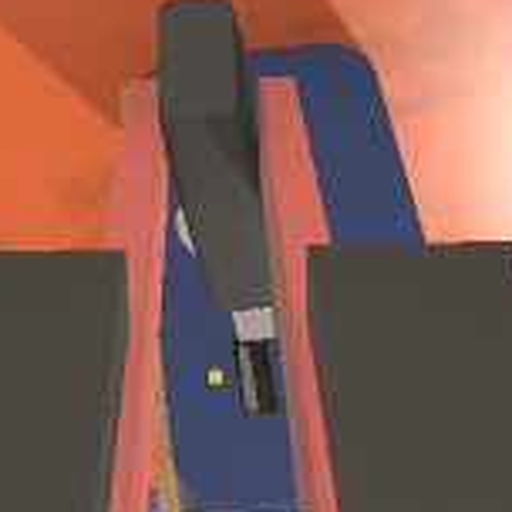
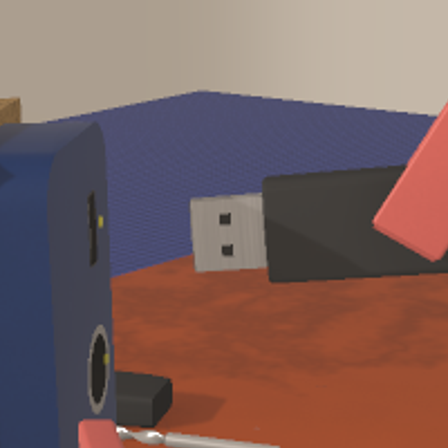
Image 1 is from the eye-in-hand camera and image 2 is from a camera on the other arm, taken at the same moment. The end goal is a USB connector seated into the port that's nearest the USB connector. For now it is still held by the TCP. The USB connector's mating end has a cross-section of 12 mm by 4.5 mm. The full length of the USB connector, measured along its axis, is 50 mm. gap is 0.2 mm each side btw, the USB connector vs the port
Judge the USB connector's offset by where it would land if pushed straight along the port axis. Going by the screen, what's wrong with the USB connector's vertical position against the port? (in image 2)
It's low

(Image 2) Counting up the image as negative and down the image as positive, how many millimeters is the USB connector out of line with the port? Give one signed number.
+0.8 mm

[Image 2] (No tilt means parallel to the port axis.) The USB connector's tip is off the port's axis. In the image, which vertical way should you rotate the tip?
Up

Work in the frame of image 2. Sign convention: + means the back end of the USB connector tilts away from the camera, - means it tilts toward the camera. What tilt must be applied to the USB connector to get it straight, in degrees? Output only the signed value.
-4
